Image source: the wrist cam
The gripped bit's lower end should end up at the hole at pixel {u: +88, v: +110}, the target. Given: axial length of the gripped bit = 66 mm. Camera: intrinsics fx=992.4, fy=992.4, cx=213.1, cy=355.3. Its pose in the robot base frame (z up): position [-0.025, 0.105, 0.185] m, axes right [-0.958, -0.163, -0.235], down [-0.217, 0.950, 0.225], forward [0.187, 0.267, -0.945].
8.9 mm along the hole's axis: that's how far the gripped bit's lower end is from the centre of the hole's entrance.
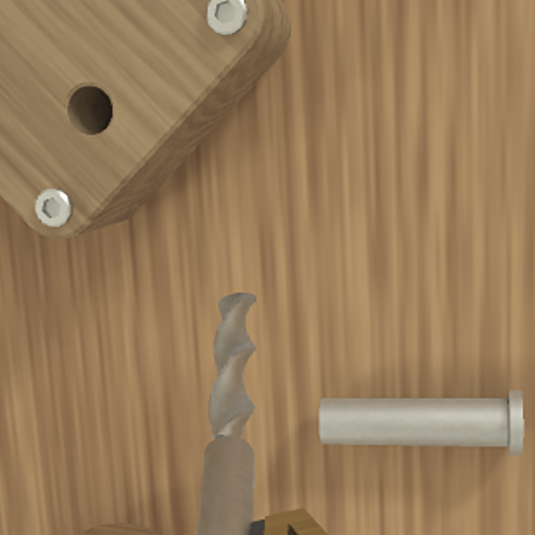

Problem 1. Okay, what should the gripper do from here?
Swing the gripped bit's rear end 19.8 deg up in the image and 5.5 deg away from the camera, pivoting on its leading end. Shift the gripped bit 32.1 mm up in the image and 16.7 mm away from the camera. Then push it straight in.
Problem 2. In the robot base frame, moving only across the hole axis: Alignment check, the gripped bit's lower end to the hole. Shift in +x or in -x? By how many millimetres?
28.9 mm +x
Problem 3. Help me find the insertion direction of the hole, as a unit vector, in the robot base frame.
[0.00, 0.00, -1.00]
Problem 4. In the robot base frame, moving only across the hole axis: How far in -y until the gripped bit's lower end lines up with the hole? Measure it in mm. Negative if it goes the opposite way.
21.8
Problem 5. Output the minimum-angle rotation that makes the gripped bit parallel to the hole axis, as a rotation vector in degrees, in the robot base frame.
[16, 13, 0]
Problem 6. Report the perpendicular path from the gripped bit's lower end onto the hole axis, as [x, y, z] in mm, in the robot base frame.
[28.9, -21.8, 0.0]
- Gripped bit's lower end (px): (237, 300)
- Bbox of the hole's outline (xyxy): [66, 85, 111, 134]
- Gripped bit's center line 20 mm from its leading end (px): (233, 375)
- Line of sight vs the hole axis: 20.6 deg
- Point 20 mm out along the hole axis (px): (34, 109)
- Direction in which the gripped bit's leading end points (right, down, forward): [0.05, -0.51, 0.86]
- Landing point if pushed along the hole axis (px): (250, 290)
